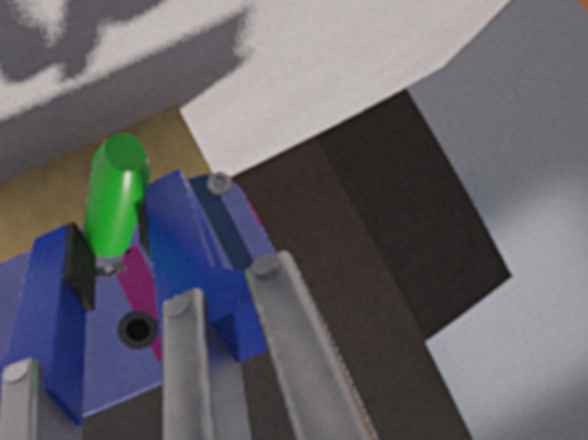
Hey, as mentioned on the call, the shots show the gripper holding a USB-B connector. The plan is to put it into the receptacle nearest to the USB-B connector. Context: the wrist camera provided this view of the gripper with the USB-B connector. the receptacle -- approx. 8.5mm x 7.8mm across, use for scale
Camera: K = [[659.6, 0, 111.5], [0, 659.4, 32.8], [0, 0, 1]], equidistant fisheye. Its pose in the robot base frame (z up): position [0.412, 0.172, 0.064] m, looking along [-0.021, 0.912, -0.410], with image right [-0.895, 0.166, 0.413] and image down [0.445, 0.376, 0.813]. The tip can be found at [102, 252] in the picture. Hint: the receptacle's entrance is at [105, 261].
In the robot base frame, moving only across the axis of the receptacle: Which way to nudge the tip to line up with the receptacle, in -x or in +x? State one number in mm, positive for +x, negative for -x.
0.7
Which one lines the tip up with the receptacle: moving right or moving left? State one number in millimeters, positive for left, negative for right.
0.4
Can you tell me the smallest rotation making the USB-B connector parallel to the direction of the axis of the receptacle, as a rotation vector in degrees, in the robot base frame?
[-10, 1, 15]
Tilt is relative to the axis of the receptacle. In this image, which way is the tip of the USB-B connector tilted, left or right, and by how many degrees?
Left, 9 degrees
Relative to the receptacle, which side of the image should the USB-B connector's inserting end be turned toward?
Right
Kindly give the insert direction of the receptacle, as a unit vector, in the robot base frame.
[0.11, 0.99, 0.00]
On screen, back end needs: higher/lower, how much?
Lower, 15°
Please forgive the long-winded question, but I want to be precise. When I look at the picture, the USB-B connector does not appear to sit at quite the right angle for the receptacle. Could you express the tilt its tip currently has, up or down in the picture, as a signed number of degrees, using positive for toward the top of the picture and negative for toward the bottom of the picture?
-15°
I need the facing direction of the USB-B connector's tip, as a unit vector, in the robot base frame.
[0.35, 0.92, 0.17]
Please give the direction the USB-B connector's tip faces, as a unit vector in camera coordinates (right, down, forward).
[-0.09, 0.64, 0.76]
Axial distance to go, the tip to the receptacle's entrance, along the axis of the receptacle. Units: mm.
Unclear from nearly end-on: roughly 0 to 19 mm. A look from the side would settle it.
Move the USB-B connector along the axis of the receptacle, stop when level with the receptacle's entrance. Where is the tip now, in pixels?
[106, 258]
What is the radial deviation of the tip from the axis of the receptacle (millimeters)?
0.9 mm
